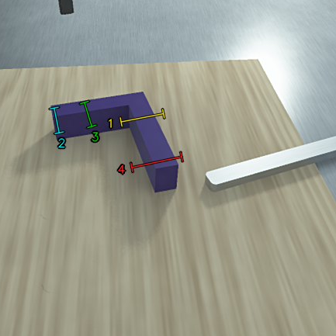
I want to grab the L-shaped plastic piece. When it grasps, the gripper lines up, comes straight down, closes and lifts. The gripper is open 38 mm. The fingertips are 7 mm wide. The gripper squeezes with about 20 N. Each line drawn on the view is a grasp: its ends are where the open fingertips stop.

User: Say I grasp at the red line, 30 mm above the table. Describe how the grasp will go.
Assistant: The fingers miss it, and close on air.
